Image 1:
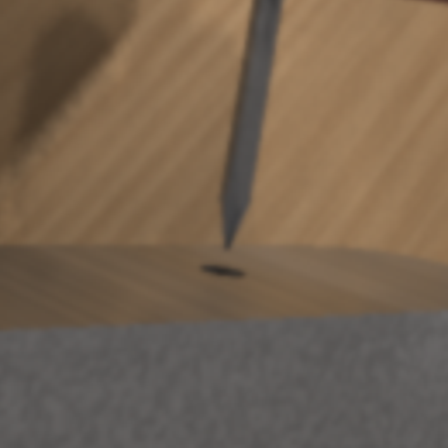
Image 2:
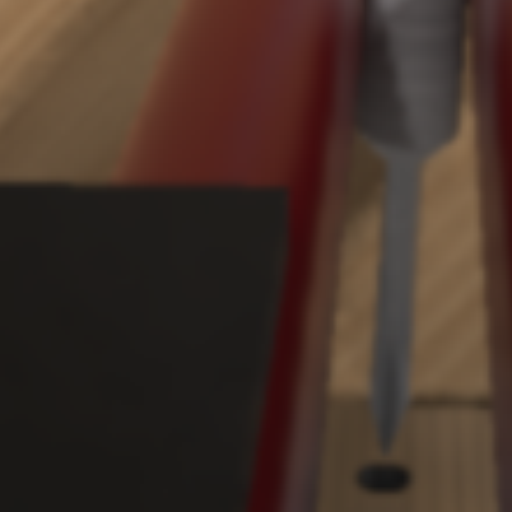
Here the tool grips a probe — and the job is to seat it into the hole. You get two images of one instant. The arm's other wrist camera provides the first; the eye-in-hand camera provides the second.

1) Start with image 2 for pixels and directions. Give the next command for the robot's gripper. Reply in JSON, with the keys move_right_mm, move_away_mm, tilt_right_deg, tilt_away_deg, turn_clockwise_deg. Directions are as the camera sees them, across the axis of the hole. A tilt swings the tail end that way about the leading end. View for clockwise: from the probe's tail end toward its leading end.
{"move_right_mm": 0.0, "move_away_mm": 0.0, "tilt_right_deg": -1, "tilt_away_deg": -1, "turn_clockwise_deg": 0}
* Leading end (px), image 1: (226, 249)
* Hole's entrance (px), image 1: (223, 271)
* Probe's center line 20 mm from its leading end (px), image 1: (263, 26)
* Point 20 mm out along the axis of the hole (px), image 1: (258, 46)
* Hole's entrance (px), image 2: (383, 478)
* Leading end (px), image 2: (385, 454)
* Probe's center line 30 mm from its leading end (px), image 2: (411, 63)
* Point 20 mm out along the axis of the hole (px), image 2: (394, 223)
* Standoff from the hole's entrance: 1.9 mm
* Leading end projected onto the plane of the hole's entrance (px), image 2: (384, 477)
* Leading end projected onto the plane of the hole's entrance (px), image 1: (223, 271)

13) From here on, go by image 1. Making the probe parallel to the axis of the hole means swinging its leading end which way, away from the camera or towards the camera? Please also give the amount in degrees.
Away, 2 deg

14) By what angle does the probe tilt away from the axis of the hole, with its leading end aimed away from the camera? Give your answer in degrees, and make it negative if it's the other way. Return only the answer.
-2
